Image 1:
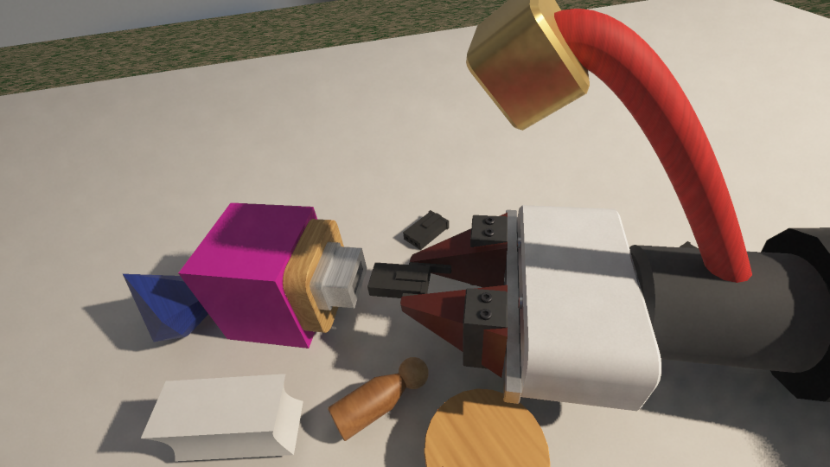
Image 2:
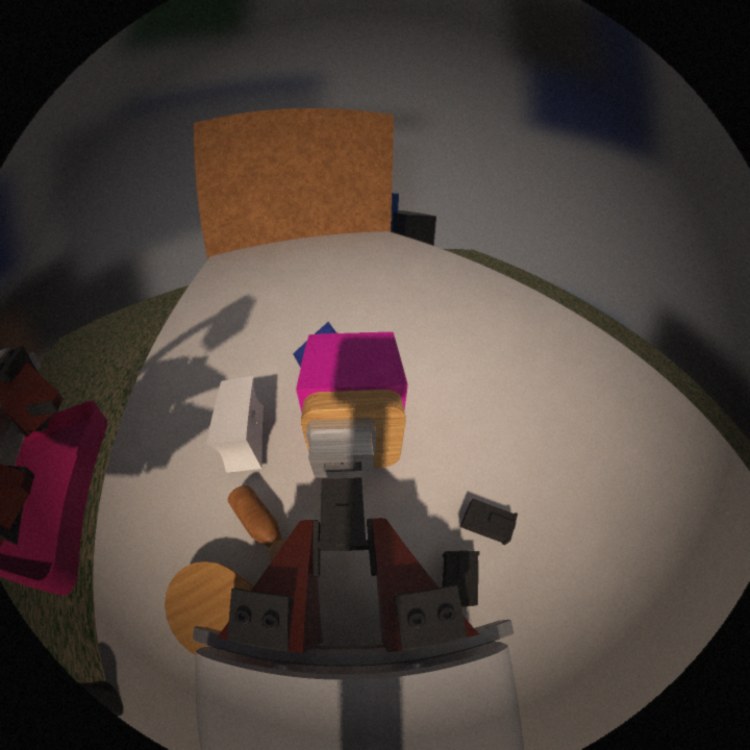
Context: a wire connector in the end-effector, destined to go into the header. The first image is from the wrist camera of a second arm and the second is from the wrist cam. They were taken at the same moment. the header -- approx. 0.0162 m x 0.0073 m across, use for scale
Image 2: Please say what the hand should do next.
It's lined up and straight, so push it straight in.
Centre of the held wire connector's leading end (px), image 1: (371, 278)
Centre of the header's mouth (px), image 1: (358, 277)
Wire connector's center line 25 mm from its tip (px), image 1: (422, 282)
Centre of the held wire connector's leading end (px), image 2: (342, 482)
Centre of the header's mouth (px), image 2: (342, 467)
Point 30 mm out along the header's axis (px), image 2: (343, 536)
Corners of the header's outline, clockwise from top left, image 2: (321, 462), (361, 461), (361, 470), (323, 472)
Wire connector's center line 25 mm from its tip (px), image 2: (343, 541)
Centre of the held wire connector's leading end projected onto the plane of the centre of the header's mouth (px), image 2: (342, 467)
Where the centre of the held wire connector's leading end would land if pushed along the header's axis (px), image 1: (358, 277)
